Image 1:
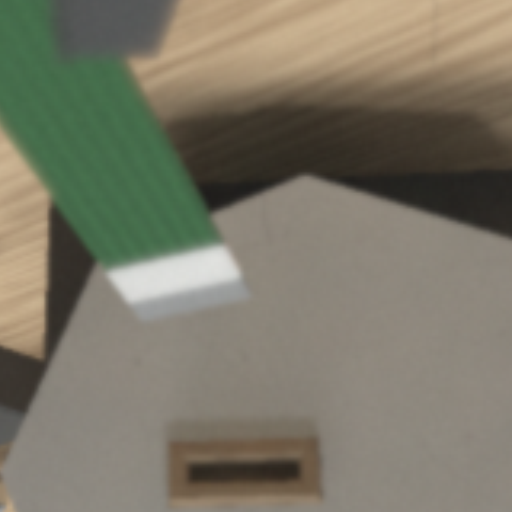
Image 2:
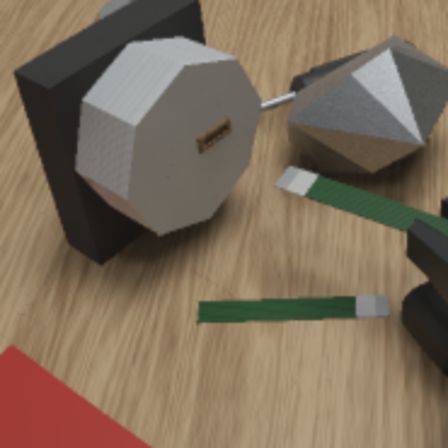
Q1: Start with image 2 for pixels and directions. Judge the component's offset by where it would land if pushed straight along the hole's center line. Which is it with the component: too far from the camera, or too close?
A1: Too far from the camera, 6 mm.

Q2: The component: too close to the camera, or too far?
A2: Too far

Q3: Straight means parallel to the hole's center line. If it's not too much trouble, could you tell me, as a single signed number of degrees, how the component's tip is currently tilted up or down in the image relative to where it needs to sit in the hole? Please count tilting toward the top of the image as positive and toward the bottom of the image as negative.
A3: -6°

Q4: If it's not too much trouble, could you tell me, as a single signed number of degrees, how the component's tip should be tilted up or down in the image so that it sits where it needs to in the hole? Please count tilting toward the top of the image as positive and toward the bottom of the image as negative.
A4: +6°

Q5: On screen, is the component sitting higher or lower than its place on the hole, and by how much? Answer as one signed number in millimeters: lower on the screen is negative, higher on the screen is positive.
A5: -3 mm

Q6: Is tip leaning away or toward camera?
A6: toward

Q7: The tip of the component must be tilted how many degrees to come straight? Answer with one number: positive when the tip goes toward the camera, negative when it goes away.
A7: -6°

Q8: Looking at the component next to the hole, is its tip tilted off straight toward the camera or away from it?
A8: Its tip is tilted off toward the camera.

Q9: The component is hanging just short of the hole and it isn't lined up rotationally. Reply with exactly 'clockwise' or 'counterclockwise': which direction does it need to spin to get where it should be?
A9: clockwise
